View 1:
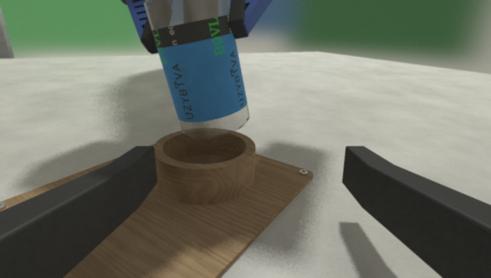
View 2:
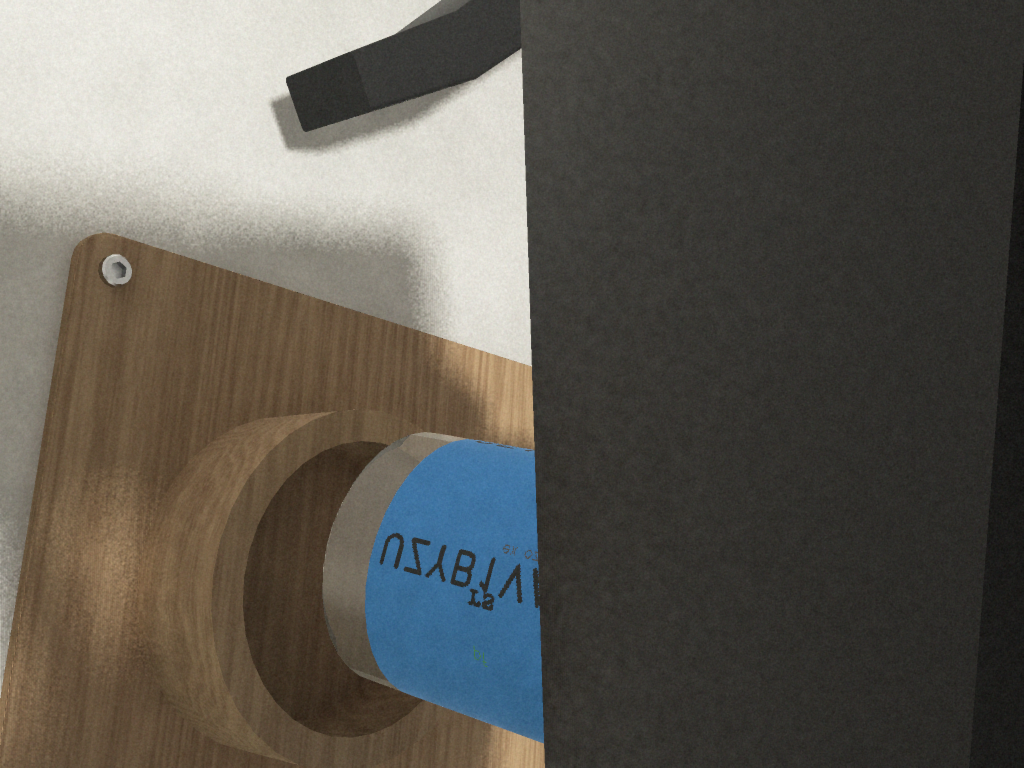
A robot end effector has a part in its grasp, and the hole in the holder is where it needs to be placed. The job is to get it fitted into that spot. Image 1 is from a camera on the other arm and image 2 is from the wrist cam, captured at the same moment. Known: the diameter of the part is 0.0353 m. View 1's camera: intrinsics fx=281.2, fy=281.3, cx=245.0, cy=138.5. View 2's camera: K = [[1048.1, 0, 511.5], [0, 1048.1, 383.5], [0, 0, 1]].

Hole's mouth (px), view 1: [205, 145]
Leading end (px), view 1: [216, 125]
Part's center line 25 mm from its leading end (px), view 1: [205, 77]
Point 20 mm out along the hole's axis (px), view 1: [204, 108]
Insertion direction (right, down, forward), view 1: [-0.03, 0.93, 0.38]
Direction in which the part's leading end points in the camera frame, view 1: [0.18, 0.90, 0.40]
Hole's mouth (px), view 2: [366, 586]
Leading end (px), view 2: [402, 553]
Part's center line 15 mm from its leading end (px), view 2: [487, 575]
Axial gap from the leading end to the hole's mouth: 11.1 mm
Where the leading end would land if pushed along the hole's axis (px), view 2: [351, 551]
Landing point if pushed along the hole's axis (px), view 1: [216, 145]
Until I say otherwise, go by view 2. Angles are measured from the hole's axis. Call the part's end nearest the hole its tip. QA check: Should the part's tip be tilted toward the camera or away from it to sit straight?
The tip should be tilted 9° away from the camera.
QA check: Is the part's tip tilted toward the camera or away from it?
The tip is tilted 9° toward the camera.
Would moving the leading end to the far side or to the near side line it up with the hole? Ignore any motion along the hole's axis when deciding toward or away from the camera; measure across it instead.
Far side
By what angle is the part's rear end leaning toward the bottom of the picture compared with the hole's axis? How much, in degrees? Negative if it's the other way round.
9
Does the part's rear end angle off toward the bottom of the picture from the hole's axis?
Yes
